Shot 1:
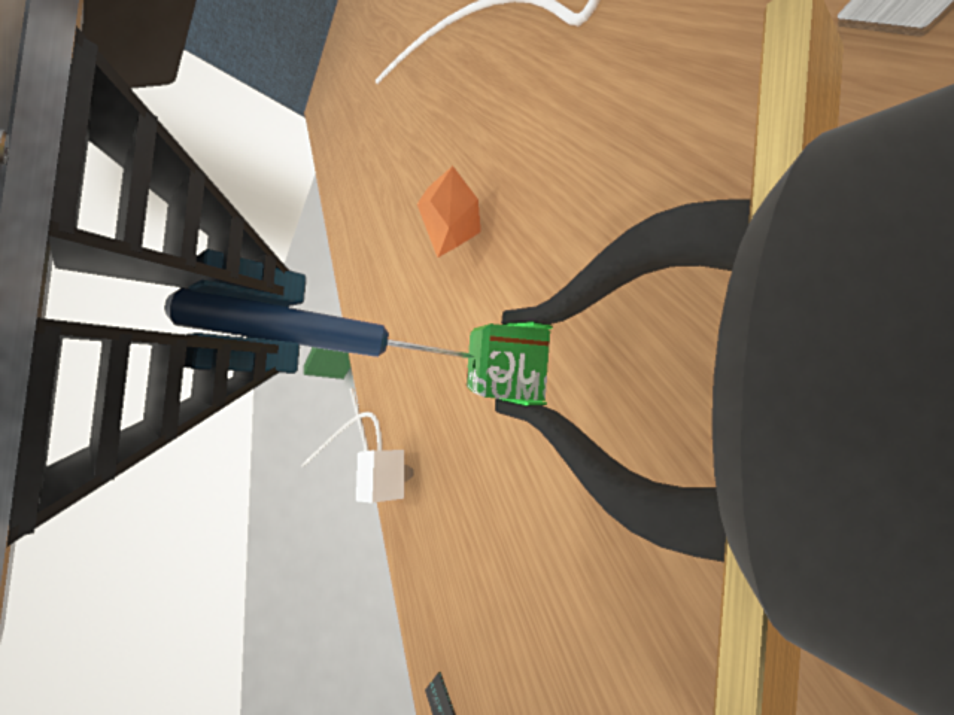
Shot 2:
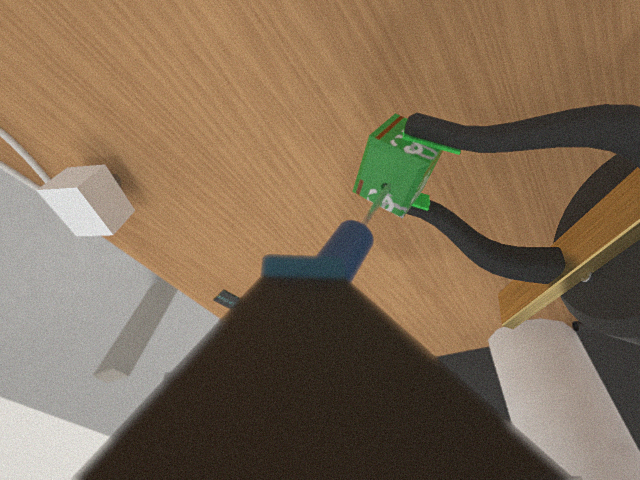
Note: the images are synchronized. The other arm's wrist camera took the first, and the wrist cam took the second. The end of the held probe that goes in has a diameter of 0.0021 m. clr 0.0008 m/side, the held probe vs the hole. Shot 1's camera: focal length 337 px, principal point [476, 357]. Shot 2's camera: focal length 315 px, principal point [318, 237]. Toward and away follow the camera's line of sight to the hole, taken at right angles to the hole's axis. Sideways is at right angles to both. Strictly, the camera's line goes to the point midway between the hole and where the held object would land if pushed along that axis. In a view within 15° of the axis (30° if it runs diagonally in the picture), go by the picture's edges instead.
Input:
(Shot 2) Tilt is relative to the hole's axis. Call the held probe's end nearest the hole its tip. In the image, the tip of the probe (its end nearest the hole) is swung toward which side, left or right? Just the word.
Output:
left
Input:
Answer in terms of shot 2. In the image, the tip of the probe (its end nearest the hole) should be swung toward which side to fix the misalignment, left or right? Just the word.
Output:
right
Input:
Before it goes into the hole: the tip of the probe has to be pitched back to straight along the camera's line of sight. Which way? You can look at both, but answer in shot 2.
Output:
Toward the lens
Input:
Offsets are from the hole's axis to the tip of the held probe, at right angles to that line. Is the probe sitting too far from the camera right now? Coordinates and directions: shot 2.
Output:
No
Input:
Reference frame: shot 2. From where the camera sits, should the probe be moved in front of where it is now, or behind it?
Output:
behind
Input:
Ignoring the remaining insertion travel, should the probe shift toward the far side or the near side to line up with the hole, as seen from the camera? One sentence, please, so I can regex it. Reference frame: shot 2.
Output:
It should shift toward the far side.
